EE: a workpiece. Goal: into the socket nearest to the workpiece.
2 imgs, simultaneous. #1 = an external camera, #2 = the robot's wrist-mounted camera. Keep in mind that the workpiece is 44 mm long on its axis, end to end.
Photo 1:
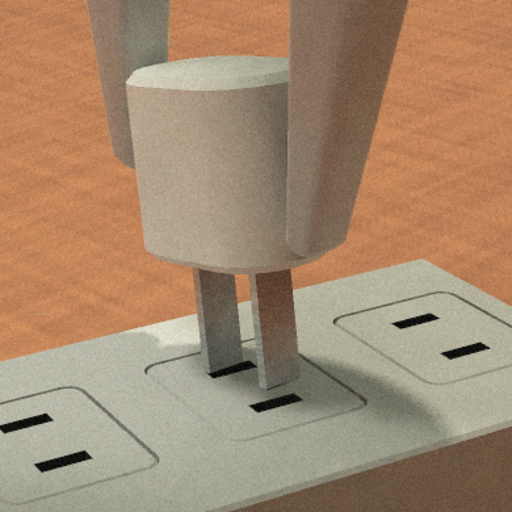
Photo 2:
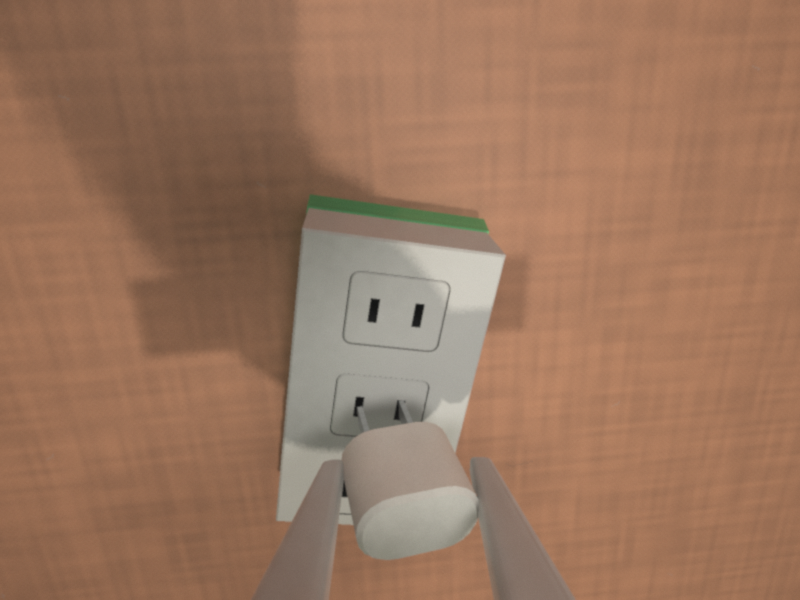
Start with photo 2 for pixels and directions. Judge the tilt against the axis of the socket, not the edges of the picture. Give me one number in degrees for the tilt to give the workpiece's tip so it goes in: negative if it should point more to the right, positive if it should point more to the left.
-9°

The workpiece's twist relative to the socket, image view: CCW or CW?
CCW

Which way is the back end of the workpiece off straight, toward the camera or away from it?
Away from the camera, by 2°.
